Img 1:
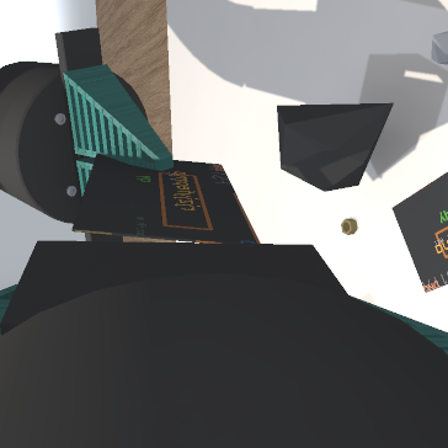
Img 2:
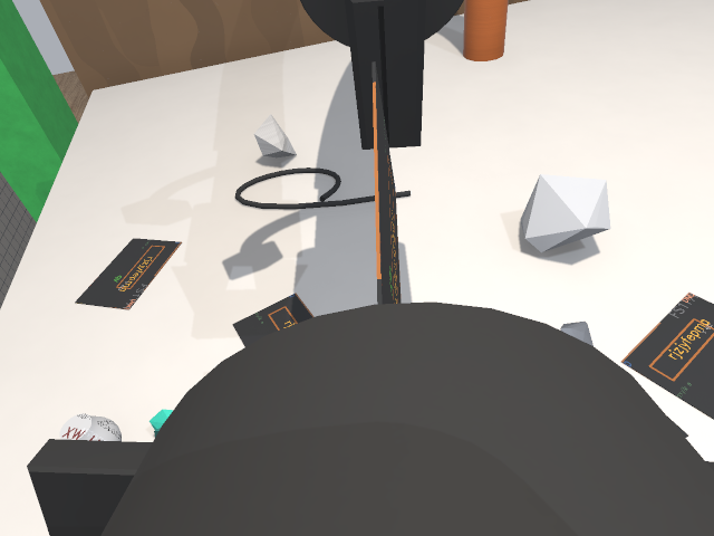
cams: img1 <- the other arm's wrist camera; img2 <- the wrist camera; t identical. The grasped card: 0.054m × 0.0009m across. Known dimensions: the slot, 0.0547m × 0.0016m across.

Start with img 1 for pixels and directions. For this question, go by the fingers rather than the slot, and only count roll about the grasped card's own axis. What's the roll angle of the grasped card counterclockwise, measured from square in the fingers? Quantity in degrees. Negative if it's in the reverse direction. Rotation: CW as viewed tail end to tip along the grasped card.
+10

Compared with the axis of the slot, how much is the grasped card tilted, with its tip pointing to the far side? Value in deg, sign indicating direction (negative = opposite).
0

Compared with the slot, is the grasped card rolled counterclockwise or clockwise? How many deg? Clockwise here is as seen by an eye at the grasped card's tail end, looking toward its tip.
Counterclockwise, 4°
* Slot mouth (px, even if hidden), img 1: (170, 276)
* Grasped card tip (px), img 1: (167, 238)
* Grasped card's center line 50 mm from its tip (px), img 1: (161, 184)
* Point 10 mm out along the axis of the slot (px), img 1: (168, 258)
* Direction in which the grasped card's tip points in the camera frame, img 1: [-0.02, 0.41, -0.91]
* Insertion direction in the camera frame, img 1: [-0.02, 0.42, -0.91]
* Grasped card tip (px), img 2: (385, 135)
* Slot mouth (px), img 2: (384, 85)
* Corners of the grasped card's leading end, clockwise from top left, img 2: (372, 65), (376, 65), (395, 186), (392, 186)
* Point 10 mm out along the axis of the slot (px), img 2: (385, 106)
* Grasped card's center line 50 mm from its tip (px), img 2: (391, 277)
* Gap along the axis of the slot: 22.6 mm
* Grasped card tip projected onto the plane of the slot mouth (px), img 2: (383, 85)
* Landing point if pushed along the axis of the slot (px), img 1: (171, 275)

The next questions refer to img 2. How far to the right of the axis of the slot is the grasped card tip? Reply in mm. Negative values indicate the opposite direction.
-0.2
